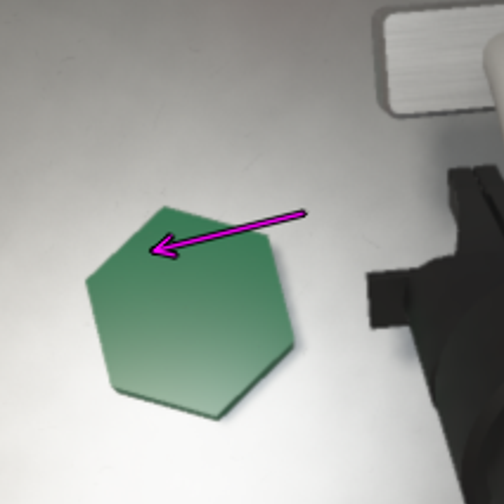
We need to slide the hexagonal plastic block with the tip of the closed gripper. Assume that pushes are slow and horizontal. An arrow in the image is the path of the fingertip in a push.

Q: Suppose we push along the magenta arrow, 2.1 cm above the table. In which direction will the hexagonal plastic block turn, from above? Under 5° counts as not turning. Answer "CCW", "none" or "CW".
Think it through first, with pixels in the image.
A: The push goes from (303, 213) to (154, 250).
In the image, it goes mostly left.
The center of mass is at (191, 315).
The push's line passes above the center of mass.
Pushing left, above the center of mass, turns it counterclockwise.
Answer: CCW
